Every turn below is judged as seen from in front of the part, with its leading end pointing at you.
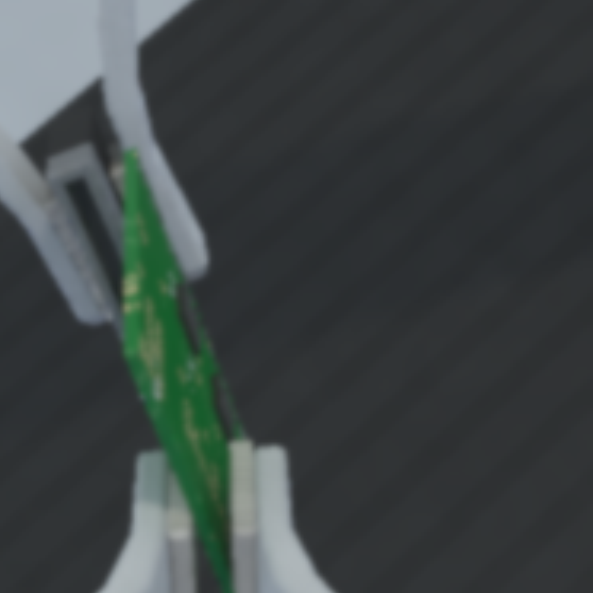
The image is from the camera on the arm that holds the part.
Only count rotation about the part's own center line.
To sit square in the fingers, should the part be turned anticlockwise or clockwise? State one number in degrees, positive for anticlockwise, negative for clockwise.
+15.1
